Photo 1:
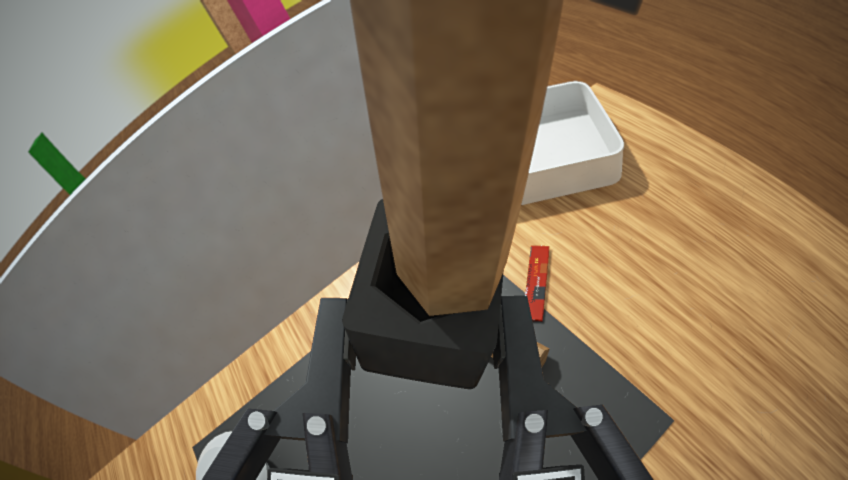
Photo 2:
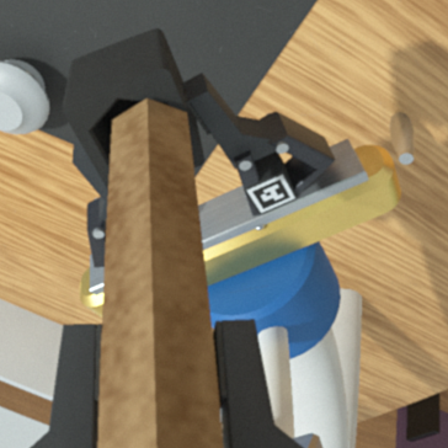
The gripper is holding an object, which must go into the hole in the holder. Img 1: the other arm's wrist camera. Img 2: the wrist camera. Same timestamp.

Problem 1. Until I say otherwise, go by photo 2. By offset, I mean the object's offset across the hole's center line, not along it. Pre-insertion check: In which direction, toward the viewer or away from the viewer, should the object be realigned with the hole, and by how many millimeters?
Away from the viewer, 1.4 mm
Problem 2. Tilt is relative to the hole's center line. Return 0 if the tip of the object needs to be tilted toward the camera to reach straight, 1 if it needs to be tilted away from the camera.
1
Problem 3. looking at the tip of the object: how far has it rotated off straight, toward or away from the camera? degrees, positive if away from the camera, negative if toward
-3°
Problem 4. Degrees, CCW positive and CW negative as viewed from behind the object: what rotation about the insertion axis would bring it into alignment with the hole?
15°
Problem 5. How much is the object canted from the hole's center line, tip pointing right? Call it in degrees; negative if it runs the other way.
1
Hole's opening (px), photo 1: (431, 267)
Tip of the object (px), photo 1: (452, 268)
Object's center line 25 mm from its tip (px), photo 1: (455, 204)
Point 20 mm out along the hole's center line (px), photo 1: (433, 216)
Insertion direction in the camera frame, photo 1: [-0.01, 0.56, 0.83]
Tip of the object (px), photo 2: (151, 133)
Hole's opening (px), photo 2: (136, 135)
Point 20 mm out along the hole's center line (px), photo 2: (137, 173)
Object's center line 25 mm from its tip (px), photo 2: (153, 185)
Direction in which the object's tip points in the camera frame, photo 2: [-0.03, -0.77, 0.64]
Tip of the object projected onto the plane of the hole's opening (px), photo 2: (151, 131)
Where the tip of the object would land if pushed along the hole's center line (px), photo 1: (452, 271)
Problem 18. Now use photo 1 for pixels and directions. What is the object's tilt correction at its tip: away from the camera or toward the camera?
The tip needs 2° toward the camera.
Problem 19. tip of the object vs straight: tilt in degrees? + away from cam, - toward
+2°
